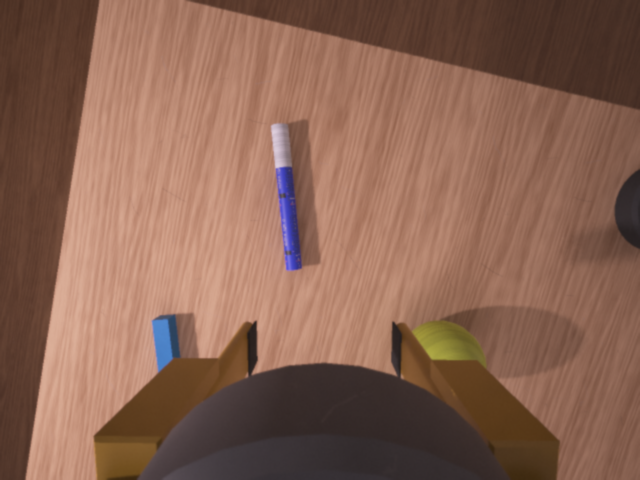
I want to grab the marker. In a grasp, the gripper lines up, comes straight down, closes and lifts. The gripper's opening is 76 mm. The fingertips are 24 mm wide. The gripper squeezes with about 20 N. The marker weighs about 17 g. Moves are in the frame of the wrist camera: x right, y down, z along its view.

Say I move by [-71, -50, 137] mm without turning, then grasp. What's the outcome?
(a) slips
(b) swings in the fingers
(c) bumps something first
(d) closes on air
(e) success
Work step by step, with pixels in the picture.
Open fingertips: [215, 247] and [289, 248]
Their height above the table: 4 mm
Way in: a finger hits the marker at [292, 259].
Answer: c
